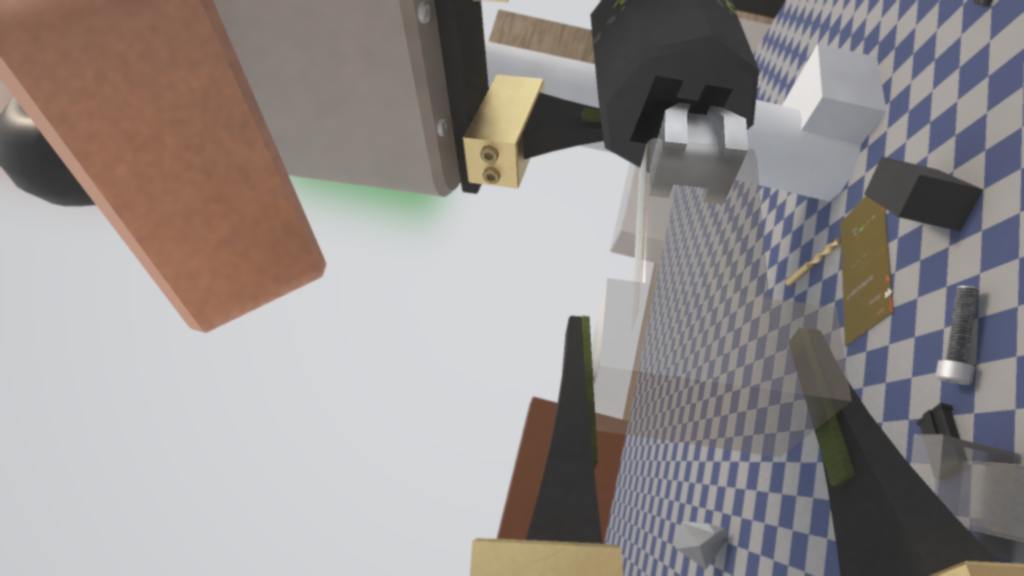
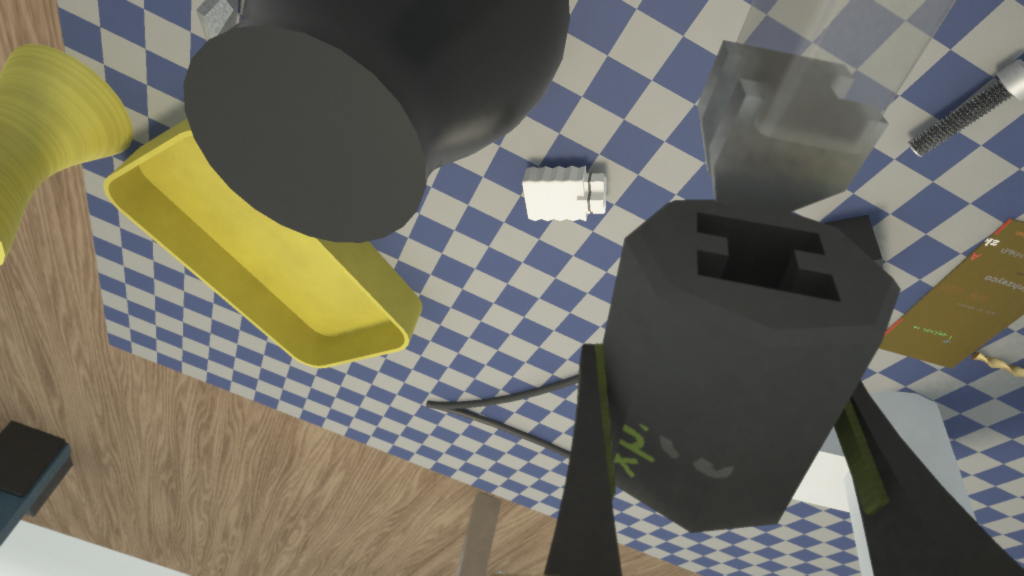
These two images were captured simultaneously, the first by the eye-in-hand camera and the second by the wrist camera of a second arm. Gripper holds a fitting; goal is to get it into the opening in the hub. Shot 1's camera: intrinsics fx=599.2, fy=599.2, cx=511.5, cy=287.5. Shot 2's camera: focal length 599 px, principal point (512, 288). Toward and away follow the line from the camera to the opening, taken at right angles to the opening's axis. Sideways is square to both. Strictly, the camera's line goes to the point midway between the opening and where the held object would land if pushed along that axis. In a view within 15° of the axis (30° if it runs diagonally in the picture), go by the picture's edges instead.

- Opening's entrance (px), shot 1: (679, 116)
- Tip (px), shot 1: (694, 121)
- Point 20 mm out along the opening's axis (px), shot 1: (691, 169)
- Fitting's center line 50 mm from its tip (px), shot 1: (697, 304)
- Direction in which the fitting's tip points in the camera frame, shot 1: [0.15, -0.83, 0.53]
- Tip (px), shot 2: (742, 190)
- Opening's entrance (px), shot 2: (761, 252)
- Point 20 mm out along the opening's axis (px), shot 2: (809, 124)
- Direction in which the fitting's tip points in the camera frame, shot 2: [-0.16, 0.71, 0.68]
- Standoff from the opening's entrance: 9 mm
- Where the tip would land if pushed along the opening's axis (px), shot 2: (724, 245)
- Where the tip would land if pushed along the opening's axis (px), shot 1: (688, 97)
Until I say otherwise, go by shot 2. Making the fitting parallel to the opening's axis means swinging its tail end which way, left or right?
Left
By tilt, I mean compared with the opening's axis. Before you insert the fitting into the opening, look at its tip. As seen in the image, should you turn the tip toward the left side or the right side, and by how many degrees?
The right side, 7.9 degrees
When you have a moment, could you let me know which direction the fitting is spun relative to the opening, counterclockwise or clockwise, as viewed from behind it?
Counterclockwise
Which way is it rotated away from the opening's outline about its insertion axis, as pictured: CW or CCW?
CCW
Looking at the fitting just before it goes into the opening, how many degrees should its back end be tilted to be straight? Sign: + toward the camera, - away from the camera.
-4.3°
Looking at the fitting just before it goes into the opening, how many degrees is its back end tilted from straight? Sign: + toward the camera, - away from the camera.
+4.3°
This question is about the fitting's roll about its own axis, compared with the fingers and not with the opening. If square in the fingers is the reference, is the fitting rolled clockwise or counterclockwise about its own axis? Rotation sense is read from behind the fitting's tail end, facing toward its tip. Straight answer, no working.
Counterclockwise
